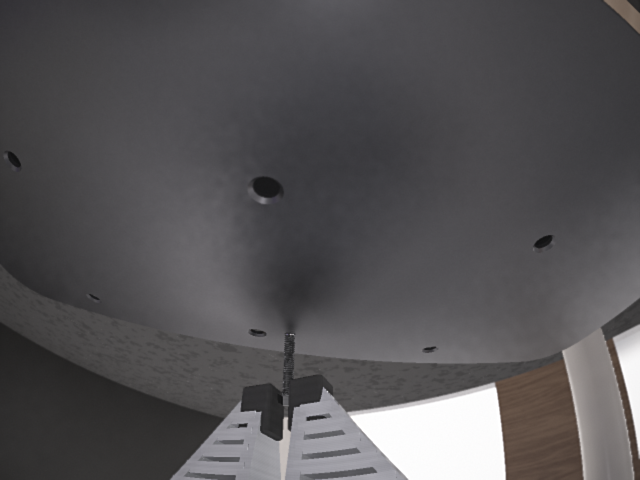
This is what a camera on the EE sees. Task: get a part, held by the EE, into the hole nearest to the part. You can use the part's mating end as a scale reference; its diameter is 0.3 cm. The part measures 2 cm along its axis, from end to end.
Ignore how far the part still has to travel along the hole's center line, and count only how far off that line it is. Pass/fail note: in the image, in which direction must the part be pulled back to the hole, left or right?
Left
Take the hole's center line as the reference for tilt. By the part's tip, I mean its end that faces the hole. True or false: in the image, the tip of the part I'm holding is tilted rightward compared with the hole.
False
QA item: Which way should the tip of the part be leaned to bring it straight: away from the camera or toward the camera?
The tip should be leaned 30° away from the camera.
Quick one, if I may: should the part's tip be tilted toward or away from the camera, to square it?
Away
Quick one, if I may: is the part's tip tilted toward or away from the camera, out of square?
Toward
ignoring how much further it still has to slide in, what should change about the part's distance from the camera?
make it farther
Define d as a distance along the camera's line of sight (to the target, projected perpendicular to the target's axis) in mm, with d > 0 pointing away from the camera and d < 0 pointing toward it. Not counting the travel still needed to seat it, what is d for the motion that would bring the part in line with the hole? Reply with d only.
5
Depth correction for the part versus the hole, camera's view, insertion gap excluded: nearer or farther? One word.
farther
